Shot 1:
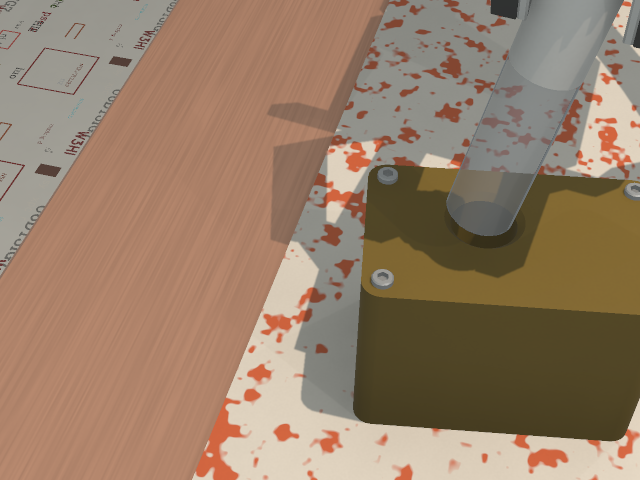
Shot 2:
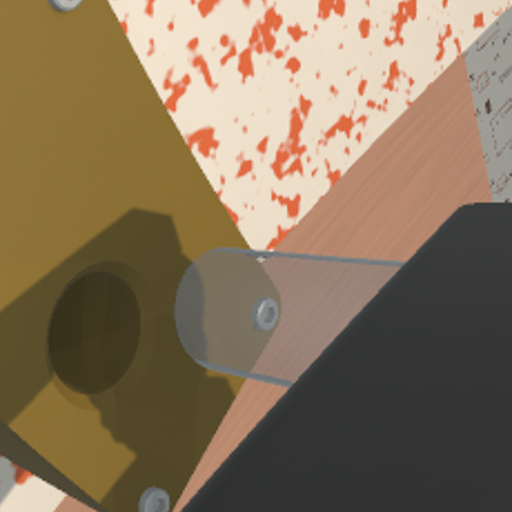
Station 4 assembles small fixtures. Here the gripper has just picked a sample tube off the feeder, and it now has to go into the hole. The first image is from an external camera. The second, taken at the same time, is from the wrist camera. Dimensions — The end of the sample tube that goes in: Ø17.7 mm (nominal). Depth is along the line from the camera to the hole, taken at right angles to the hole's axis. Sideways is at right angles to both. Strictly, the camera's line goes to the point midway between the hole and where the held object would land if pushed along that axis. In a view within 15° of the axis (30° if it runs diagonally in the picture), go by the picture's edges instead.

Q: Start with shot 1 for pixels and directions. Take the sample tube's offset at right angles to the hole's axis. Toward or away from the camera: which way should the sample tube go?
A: Away from the camera
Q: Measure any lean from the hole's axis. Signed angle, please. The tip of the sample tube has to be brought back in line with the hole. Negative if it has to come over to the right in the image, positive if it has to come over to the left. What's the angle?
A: -11°
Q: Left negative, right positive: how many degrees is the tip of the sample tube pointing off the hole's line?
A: -11°
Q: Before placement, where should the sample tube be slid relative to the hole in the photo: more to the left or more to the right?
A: It should be slid more to the right.
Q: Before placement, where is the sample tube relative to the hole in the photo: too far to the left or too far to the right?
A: It's too far to the left.
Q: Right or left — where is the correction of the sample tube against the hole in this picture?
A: Right
